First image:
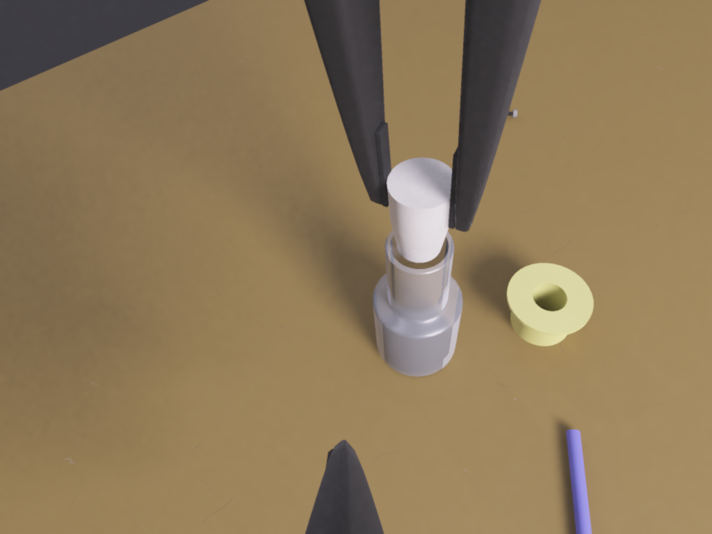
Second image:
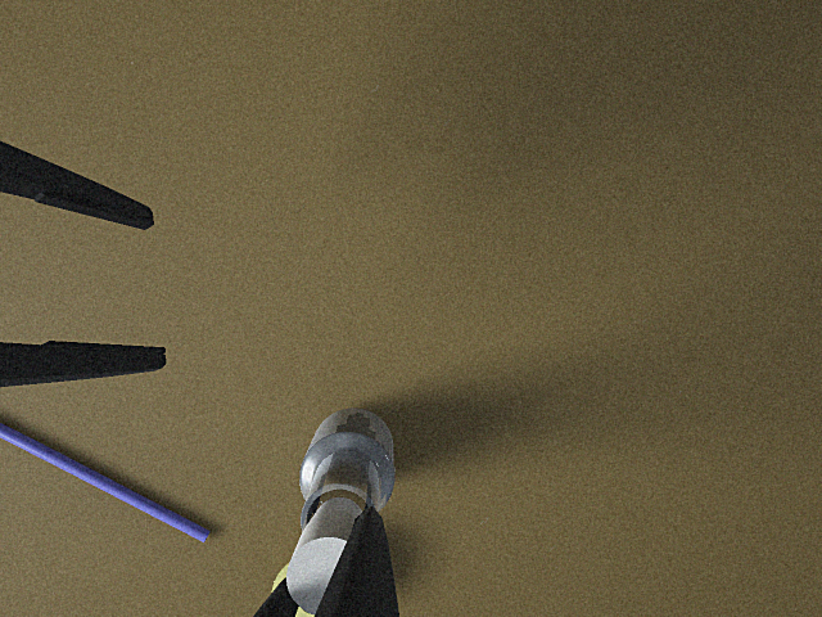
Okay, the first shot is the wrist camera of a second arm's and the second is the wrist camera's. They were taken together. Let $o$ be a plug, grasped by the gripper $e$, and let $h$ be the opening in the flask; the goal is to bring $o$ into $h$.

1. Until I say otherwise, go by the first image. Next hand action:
It's lined up and straight, so slide it straight in.
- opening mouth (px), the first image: [419, 245]
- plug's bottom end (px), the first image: [419, 244]
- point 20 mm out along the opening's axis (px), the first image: [420, 213]
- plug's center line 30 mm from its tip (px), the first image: [421, 195]
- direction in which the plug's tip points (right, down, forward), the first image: [0.07, 0.57, 0.82]
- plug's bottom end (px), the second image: [339, 521]
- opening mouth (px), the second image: [339, 521]
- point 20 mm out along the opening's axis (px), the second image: [333, 548]
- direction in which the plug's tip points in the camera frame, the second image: [-0.04, -0.06, 1.00]
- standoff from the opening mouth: 0.2 mm
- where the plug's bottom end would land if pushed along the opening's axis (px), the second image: [339, 521]
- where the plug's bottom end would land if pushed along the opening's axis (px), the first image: [419, 244]
